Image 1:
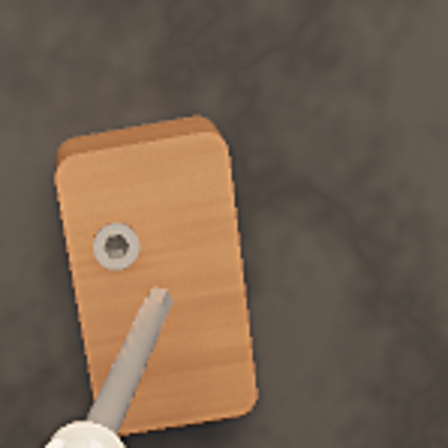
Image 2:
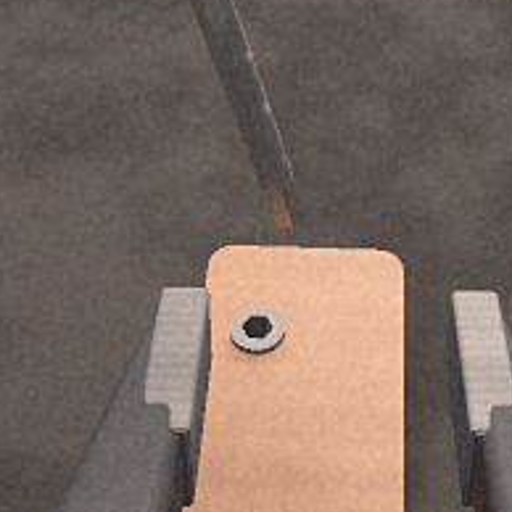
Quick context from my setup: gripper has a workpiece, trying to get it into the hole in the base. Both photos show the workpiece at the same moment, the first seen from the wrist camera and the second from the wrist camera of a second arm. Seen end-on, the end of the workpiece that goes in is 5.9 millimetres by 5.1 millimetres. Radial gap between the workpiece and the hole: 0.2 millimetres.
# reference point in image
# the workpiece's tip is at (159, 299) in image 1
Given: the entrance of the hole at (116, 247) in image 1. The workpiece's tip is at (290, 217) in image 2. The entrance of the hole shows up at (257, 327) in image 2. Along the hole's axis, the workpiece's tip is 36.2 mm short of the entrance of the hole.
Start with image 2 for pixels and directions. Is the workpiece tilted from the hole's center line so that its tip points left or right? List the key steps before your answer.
Tip at (290, 217)
30 mm back along its center line: (243, 90)
If it were straight, that would be at (287, 88)
The difference has a component of 43.1 px left
At about 6.47 px/mm, that's 43.1 / 6.47 = 6.7 mm
Its rear end leans asin(6.7 / 30) = 13° that way, so its tip points right
Final answer: right
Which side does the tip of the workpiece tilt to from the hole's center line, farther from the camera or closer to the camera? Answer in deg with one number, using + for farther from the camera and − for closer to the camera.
-1
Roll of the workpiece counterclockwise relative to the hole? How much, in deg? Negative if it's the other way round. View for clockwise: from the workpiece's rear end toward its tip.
-12
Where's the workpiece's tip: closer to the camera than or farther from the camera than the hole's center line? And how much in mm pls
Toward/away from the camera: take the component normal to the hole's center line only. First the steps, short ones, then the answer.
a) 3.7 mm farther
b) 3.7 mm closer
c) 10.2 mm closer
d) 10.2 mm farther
Image 2: tip at (290, 217), hole at (257, 327)
Image 1: tip at (159, 299), hole at (116, 247)
Let g be the gap along the axis, d the offset away from image 2's camera, and s the offset to the right in image 2
s ≈ 6.8 mm
In image 2 it looks 18.6 mm out along the axis: 0.6 g + 0.8 d - 0.02 s = 18.6
In image 1 it looks 12.4 mm out along the axis: 0.26 g - 0.96 d - 0.08 s = 12.4
Solving: g = 36.2 mm, d = -3.7 mm
Final answer: b
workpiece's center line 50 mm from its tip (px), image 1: (118, 389)
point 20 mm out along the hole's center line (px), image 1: (120, 270)
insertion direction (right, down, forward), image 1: [-0.03, -0.44, 0.90]
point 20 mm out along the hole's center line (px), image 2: (253, 262)
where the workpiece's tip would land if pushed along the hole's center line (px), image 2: (292, 340)
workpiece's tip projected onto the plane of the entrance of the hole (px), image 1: (148, 253)
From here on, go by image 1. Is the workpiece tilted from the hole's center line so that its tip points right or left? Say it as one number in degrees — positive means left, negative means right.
-13
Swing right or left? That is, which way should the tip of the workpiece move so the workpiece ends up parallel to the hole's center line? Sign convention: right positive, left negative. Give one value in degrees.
-13
